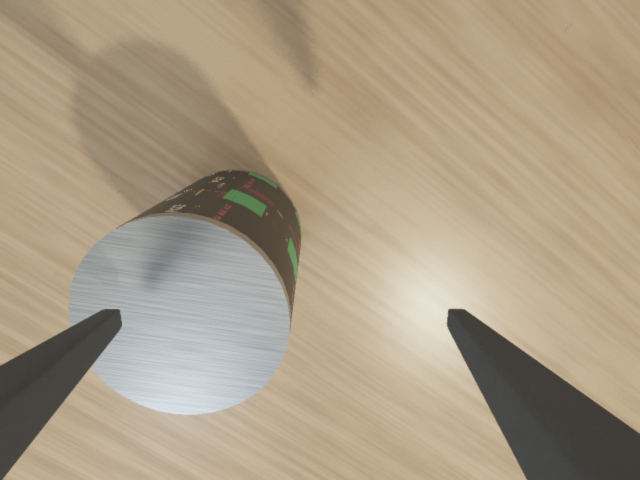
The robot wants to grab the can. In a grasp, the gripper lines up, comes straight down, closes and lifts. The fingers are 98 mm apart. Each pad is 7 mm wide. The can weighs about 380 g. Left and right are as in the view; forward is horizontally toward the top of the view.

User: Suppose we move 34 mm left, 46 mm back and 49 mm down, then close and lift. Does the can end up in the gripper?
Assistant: No

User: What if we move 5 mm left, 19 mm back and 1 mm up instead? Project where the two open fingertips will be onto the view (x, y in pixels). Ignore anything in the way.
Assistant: (110, 373) and (426, 373)
